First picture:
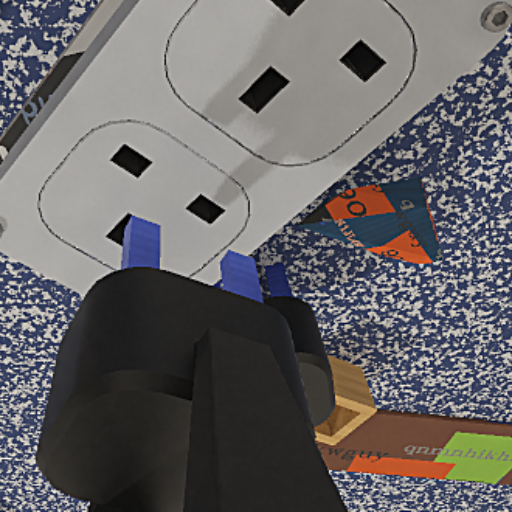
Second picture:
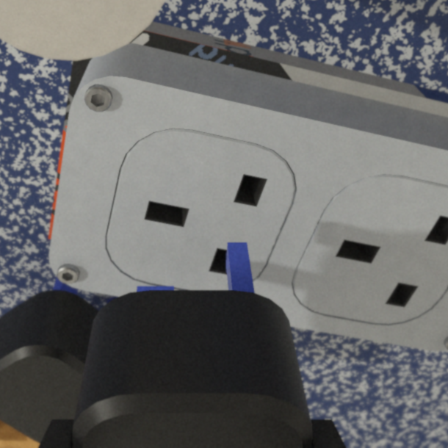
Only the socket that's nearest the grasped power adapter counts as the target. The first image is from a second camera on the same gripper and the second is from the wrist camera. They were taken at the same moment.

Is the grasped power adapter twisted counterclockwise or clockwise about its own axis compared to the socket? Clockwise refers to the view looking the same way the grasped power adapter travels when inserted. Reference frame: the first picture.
Counterclockwise
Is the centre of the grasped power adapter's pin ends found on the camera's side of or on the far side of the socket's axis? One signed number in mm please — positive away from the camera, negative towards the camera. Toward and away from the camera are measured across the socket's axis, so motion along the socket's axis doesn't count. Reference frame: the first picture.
4.8
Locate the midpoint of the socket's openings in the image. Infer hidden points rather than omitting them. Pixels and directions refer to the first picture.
(144, 211)
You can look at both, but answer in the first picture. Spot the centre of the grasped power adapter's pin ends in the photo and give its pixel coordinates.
(171, 272)
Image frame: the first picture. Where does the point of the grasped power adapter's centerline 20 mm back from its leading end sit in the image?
(172, 350)
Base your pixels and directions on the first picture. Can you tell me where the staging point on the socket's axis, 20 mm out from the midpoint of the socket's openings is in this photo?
(140, 272)
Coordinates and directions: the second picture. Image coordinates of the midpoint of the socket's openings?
(197, 220)
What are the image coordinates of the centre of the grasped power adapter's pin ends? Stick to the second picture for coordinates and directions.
(190, 291)
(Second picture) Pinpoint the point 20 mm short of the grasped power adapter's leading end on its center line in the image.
(191, 369)
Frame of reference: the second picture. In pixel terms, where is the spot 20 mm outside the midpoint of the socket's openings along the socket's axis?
(199, 280)
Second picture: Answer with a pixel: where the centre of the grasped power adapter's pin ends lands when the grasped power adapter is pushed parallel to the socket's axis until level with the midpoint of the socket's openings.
(189, 246)
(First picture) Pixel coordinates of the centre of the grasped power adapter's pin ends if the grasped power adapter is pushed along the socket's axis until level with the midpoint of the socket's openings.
(171, 227)
